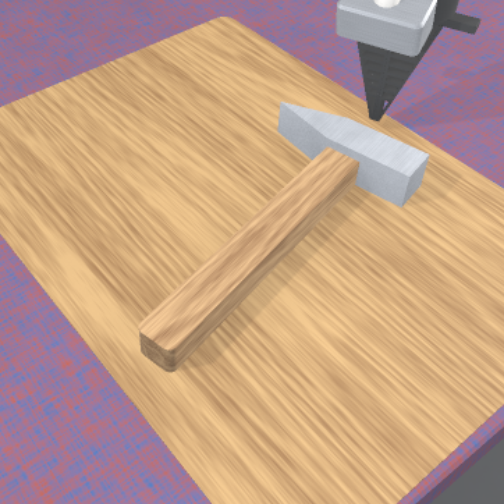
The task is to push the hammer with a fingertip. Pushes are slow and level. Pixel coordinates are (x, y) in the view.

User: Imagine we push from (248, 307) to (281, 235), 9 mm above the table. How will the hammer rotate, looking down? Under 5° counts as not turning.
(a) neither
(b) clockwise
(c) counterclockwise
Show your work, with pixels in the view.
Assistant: In the view, it goes mostly up.
The center of mass is at (348, 162). Projected to the push's height, it's at (346, 168).
The push's line passes left of the center of mass.
Pushing up, left of the center of mass, turns it clockwise.
Answer: b
